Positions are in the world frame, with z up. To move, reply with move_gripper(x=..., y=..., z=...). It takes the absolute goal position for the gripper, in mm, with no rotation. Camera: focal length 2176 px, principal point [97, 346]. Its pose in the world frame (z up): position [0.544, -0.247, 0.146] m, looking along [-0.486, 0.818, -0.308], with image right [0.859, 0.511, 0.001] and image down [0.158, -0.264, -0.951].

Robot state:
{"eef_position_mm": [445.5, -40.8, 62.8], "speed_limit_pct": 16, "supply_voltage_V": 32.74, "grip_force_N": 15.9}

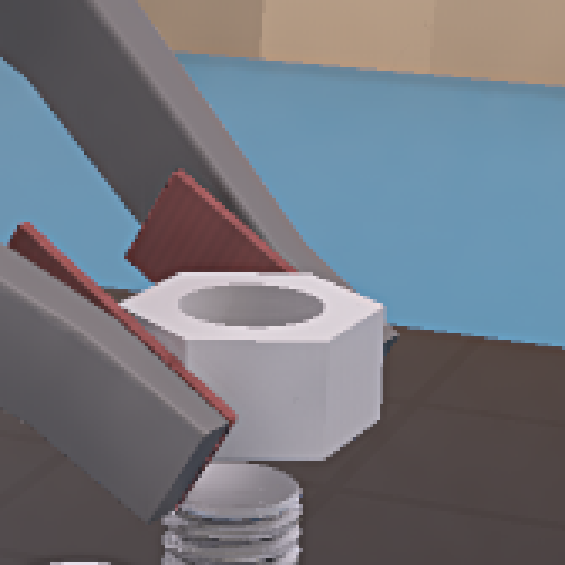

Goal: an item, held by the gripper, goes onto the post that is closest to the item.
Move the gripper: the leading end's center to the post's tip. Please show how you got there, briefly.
Now at [445.5, -40.8, 62.8]
Move by [-0.2, -3.2, -6.8]
x: 445.5 - 0.2 = 445.3
y: -40.8 - 3.2 = -44.0
z: 62.8 - 6.8 = 56.0
Answer: move_gripper(x=445.3, y=-44.0, z=56.0)

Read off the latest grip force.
15.9 N
